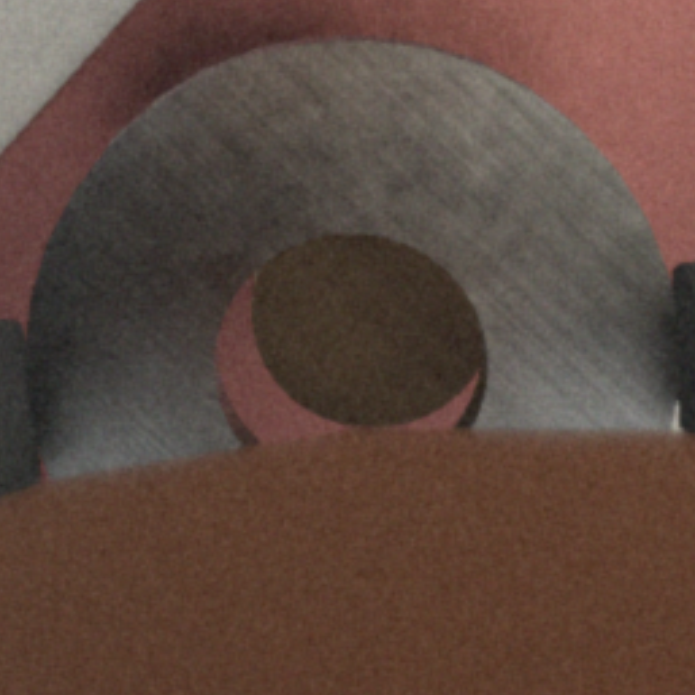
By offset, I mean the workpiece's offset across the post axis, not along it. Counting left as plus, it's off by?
2.5 mm
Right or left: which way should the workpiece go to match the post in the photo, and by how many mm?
Right, 2.5 mm
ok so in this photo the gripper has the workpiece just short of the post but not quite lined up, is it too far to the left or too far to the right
too far to the left
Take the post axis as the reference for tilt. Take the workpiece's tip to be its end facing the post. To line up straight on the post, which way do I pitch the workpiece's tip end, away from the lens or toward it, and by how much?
Toward the lens, 3°
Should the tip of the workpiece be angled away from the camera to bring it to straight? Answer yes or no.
no
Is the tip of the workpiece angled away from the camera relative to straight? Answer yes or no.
yes
